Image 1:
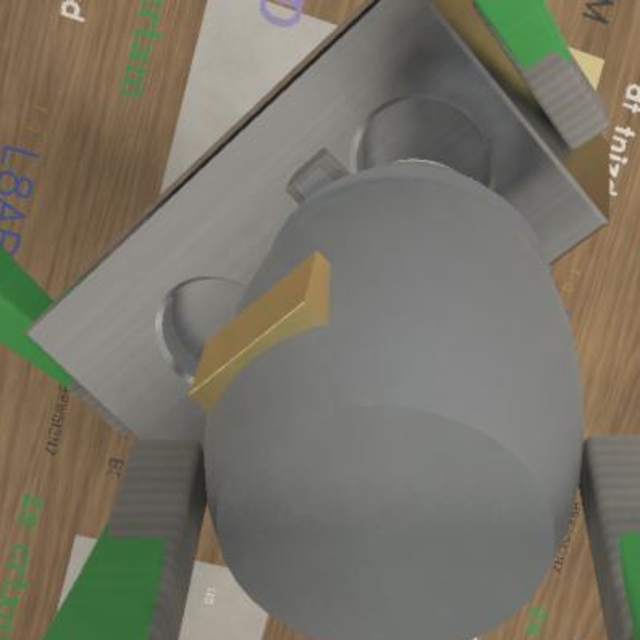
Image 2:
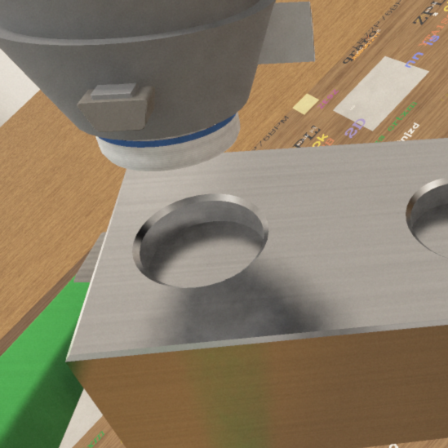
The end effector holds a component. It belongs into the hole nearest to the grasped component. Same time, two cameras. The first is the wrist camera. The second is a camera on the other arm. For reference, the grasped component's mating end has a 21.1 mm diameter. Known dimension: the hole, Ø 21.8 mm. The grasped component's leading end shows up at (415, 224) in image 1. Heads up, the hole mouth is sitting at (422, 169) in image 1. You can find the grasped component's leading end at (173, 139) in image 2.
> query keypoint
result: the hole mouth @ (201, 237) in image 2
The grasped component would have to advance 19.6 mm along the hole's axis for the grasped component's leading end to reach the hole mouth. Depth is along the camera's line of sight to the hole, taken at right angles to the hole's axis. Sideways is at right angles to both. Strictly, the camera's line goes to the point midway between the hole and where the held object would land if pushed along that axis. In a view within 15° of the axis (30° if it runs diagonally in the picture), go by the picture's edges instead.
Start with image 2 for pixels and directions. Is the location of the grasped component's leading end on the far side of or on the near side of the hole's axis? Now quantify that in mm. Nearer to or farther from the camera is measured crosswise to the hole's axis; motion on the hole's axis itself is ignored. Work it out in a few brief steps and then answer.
Image 2: leading end at (173, 139), hole at (201, 237)
Image 1: leading end at (415, 224), hole at (422, 169)
Let g be the gap along the axis, d the offset away from image 2's camera, and s the offset to the right in image 2
s ≈ 0.4 mm
In image 2 it looks 16.0 mm out along the axis: 0.74 g + 0.68 d = 16.0
In image 1 it looks 2.2 mm across the axis (right is positive): 0.99 d - 0.15 s = 2.2
Solving: g = 19.5 mm, d = 2.3 mm
So: Far side, 2.3 mm

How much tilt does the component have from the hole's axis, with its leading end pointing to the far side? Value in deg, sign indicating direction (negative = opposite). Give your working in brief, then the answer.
Leading end at (173, 139)
10 mm back along its center line: (157, 78)
If it were straight, that would be at (155, 82)
The difference has a component of 4.8 px to the far side
At about 3.4 px/mm, that's 4.8 / 3.4 = 1.4 mm
Its rear end leans asin(1.4 / 10) = 8° that way, so its leading end points to the near side
So: -8

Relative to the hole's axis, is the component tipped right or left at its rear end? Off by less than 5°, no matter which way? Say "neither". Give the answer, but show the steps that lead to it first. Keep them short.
Leading end at (173, 139)
10 mm back along its center line: (157, 78)
If it were straight, that would be at (155, 82)
The difference has a component of 3.2 px right
At about 7.17 px/mm, that's 3.2 / 7.17 = 0.4 mm
Its rear end leans asin(0.4 / 10) = 2° that way, so its leading end points left
So: neither

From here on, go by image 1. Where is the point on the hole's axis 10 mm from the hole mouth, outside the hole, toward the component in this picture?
(413, 190)

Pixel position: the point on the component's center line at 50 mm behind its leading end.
(395, 436)

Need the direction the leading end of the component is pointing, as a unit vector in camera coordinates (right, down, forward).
[0.05, -0.64, 0.77]

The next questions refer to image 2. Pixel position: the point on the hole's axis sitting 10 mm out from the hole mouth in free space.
(188, 194)

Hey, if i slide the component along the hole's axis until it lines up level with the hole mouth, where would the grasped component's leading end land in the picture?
(201, 228)

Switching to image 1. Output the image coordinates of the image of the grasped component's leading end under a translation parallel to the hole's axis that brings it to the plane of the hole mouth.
(433, 179)

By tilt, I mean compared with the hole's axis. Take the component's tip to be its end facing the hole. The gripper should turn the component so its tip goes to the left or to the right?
So the tip goes to the right.
